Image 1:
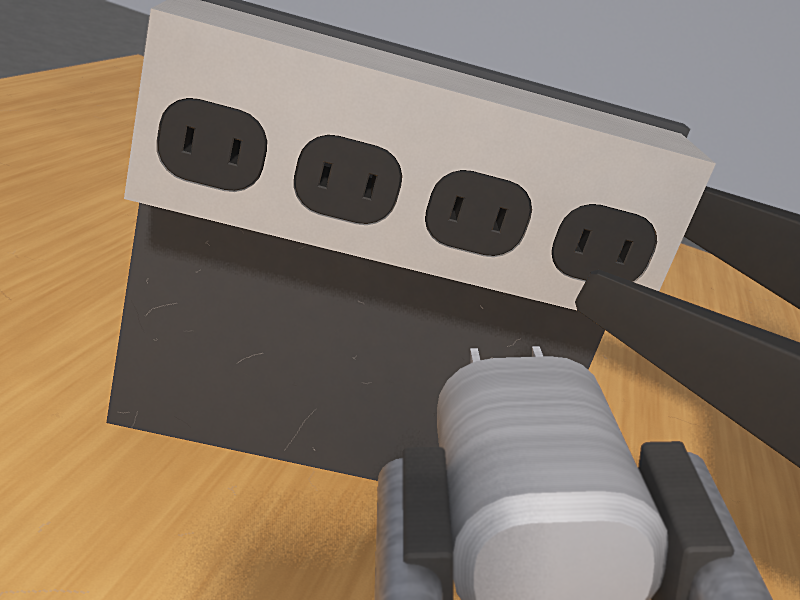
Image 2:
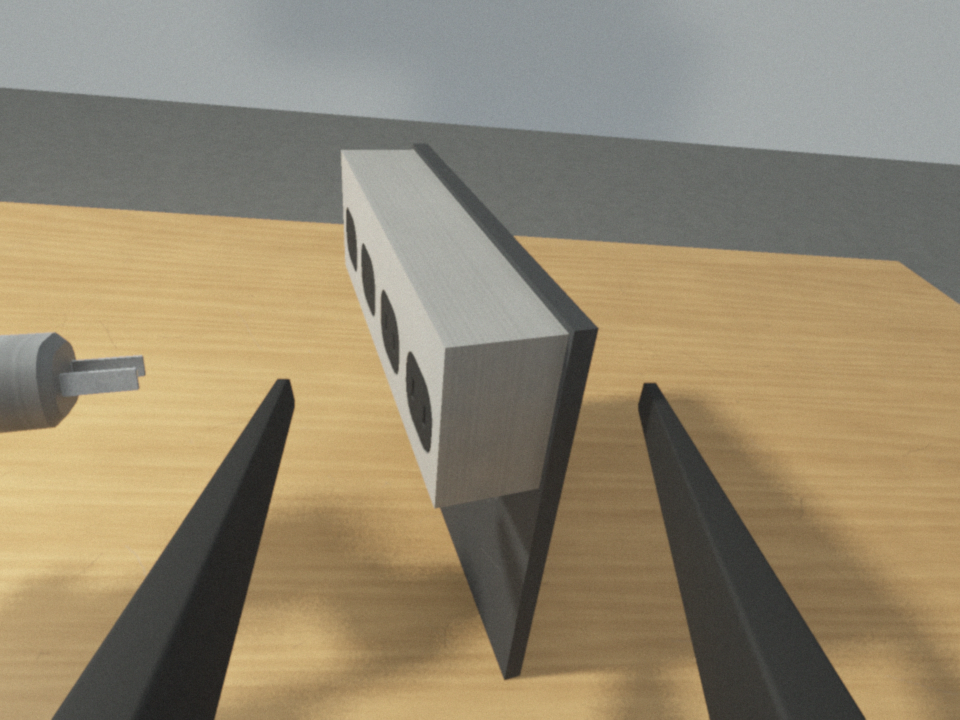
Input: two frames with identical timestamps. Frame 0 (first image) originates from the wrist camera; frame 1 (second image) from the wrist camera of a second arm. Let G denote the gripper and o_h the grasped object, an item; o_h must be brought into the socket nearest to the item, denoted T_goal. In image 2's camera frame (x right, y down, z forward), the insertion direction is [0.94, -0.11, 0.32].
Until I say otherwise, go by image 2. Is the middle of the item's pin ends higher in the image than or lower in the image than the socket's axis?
lower
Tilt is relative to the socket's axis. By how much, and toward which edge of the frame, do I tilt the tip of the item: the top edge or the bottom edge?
2° toward the top edge
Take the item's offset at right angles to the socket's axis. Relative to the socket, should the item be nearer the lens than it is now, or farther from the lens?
Nearer
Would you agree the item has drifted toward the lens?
No
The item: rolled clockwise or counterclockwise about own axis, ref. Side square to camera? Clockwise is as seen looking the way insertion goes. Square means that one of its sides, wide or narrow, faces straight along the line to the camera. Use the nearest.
clockwise
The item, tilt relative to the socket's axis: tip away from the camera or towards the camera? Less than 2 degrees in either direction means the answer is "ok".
ok
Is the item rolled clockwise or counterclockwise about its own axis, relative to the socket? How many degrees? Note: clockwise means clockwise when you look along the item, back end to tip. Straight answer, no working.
counterclockwise, 17 degrees
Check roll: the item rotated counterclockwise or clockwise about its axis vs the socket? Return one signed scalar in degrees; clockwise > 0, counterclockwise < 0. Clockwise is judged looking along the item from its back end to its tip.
-17
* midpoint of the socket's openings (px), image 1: [478, 214]
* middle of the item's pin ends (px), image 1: [504, 360]
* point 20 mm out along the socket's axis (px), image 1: [485, 241]
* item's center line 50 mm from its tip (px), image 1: [546, 512]
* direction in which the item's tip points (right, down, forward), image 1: [-0.02, -0.40, 0.91]
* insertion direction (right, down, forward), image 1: [-0.01, -0.44, 0.90]
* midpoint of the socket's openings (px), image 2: [389, 332]
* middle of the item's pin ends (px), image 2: [141, 372]
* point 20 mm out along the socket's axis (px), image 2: [326, 338]
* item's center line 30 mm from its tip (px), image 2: [19, 381]
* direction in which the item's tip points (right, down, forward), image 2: [0.94, -0.08, 0.33]
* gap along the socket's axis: 73.4 mm
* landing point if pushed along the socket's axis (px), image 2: [389, 345]
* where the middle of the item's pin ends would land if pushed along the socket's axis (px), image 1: [473, 231]
